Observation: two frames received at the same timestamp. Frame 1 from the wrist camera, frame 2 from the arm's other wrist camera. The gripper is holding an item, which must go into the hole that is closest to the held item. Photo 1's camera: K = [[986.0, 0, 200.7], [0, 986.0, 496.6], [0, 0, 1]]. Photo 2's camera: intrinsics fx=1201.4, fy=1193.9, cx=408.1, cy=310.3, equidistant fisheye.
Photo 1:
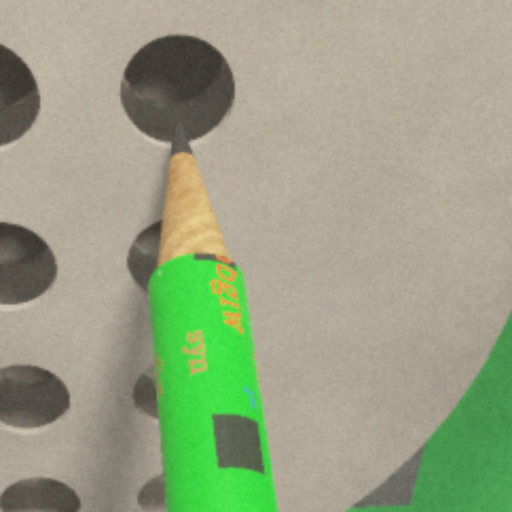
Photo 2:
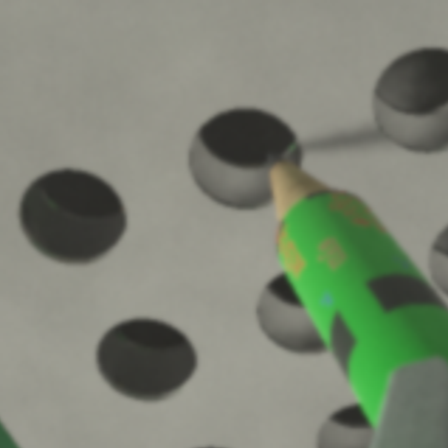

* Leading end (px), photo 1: x=178, y=126
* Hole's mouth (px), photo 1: x=177, y=93
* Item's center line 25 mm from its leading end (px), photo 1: x=188, y=219
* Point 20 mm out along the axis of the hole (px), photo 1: x=185, y=141
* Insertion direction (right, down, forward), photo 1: [-0.08, -0.71, 0.69]
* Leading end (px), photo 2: x=271, y=156
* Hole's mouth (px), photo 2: x=245, y=159
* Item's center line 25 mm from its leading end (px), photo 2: x=303, y=202
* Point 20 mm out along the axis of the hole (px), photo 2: x=241, y=207
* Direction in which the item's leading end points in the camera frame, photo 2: [-0.32, -0.44, 0.84]
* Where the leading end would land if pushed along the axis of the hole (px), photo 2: x=272, y=151
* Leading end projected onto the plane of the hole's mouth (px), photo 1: x=177, y=121

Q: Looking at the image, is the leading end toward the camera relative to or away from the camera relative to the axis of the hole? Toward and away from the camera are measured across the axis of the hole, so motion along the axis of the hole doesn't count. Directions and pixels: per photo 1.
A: Away

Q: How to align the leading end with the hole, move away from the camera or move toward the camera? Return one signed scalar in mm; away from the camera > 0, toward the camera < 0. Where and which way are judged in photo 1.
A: -5.5

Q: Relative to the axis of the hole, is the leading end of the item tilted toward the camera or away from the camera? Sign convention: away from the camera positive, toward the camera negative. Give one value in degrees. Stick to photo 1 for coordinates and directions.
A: -15.1

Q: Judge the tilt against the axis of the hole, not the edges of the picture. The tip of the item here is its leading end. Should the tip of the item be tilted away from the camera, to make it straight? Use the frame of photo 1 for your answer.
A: Yes
